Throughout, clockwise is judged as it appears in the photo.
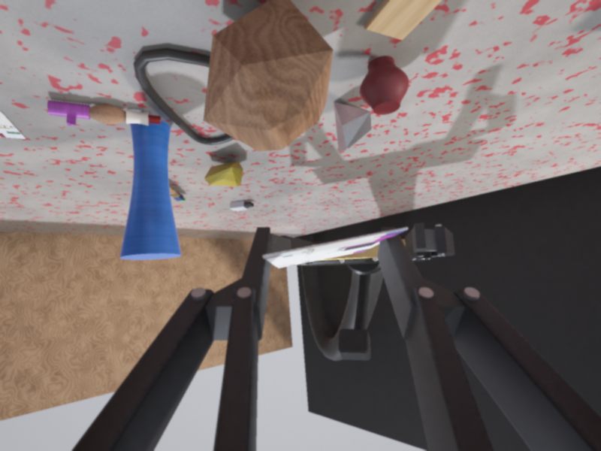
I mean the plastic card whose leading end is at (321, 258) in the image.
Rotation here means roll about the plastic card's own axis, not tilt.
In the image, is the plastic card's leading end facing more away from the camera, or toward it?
away

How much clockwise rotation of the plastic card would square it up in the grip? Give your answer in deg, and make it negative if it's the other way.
11
